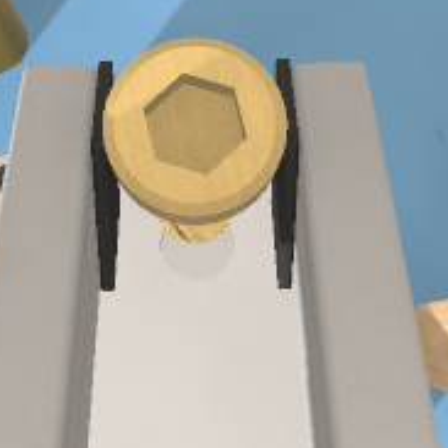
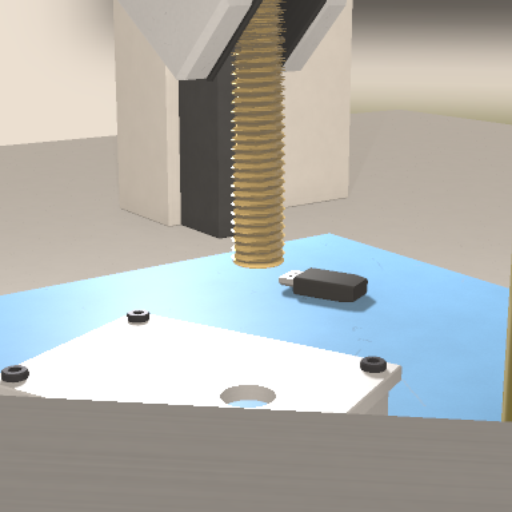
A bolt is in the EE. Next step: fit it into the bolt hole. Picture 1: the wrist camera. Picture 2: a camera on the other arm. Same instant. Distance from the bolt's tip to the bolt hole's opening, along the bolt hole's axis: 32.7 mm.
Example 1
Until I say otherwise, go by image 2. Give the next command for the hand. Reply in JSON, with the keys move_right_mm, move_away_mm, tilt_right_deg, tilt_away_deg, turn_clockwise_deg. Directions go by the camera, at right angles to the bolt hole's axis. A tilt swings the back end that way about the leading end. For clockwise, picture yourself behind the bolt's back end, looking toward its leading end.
{"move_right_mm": -2.3, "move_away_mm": 1.9, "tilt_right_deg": 0, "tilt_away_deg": 0, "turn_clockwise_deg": 0}
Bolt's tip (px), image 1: (195, 207)
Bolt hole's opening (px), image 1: (197, 244)
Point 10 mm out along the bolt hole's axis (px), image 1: (197, 239)
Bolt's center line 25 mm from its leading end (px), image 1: (195, 185)
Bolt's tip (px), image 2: (258, 261)
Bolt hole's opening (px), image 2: (248, 395)
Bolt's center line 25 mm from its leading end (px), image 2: (258, 150)
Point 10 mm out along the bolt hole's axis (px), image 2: (248, 355)
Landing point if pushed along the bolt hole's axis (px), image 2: (258, 399)
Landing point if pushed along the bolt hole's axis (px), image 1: (195, 228)

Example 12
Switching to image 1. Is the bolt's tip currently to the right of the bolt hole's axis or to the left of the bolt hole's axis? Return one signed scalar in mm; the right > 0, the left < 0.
-0.3
